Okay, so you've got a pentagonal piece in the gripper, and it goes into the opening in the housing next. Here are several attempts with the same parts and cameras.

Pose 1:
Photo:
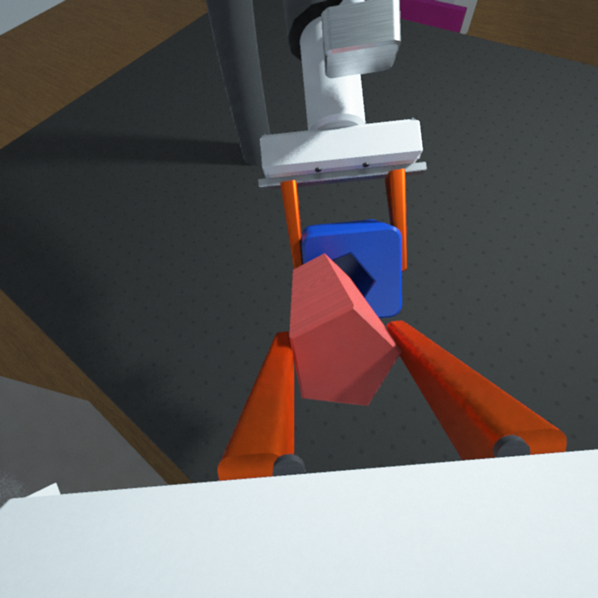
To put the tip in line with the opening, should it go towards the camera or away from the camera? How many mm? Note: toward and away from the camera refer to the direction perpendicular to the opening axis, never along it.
7.7 mm away
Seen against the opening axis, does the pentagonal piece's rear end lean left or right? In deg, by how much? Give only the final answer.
1° right
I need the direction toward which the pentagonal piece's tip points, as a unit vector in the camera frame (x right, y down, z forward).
[-0.01, -0.27, 0.96]

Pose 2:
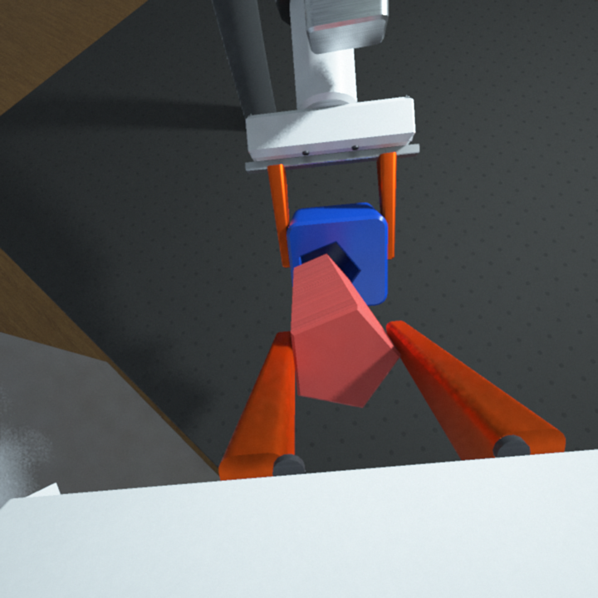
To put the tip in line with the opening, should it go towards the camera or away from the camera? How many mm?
3.1 mm towards
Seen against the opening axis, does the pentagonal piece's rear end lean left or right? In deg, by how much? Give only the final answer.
4° right
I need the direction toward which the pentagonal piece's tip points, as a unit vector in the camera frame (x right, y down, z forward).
[-0.01, -0.27, 0.96]

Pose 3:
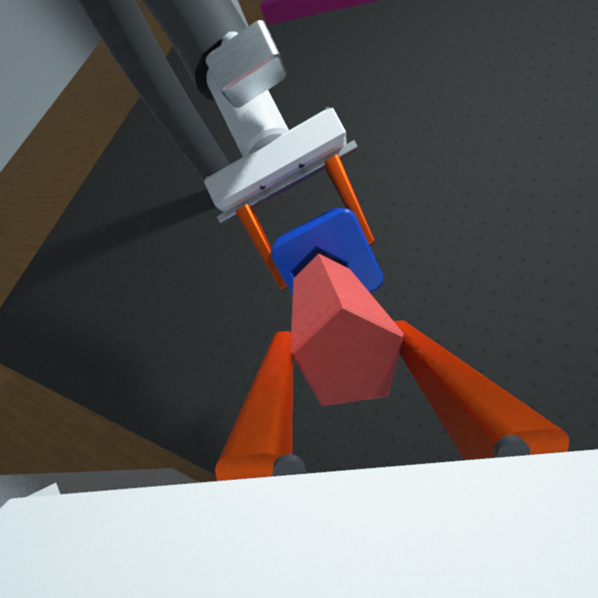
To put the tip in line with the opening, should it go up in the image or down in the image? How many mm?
0.5 mm down
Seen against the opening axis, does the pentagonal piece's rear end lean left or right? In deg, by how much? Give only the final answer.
0°
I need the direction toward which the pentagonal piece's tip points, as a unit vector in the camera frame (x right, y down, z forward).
[-0.01, -0.27, 0.96]

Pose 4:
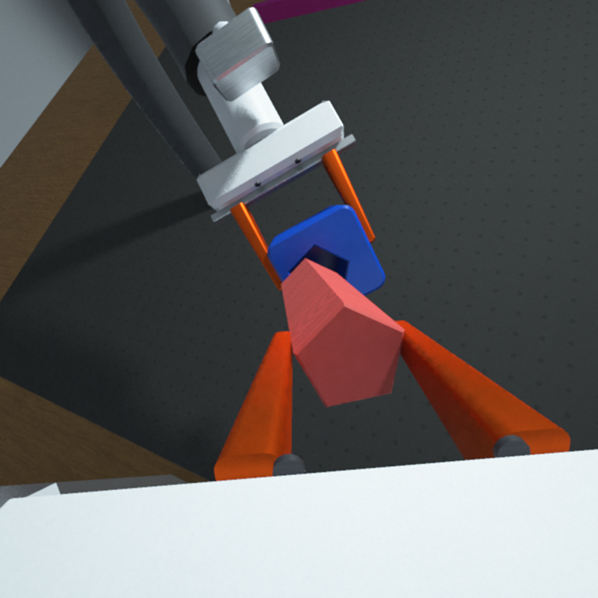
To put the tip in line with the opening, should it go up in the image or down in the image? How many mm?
4.9 mm up
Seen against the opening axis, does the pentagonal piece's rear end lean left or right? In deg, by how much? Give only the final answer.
4° right
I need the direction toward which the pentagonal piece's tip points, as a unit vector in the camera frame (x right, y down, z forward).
[-0.09, -0.24, 0.97]
